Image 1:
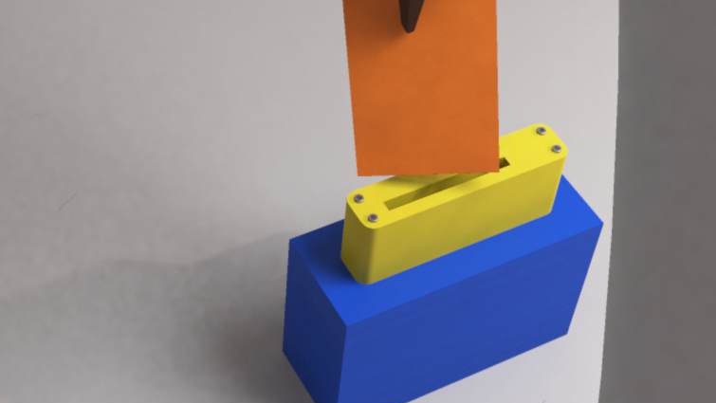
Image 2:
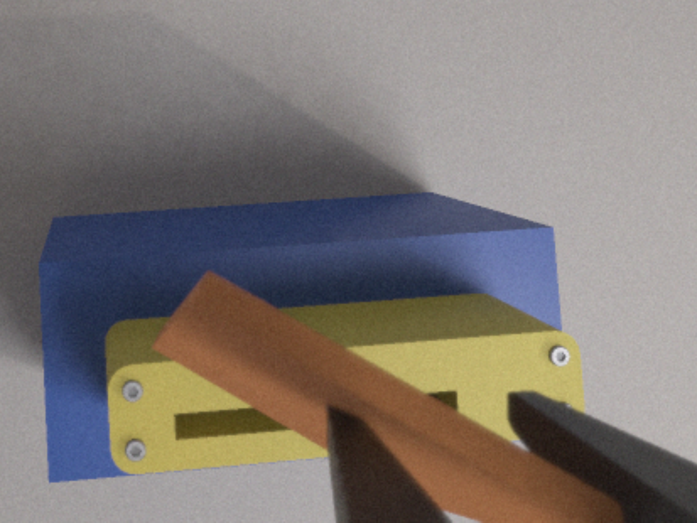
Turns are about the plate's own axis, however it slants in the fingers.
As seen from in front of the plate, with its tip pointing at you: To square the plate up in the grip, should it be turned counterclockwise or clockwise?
Clockwise
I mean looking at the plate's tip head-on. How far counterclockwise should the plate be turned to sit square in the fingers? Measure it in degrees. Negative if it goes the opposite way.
-32
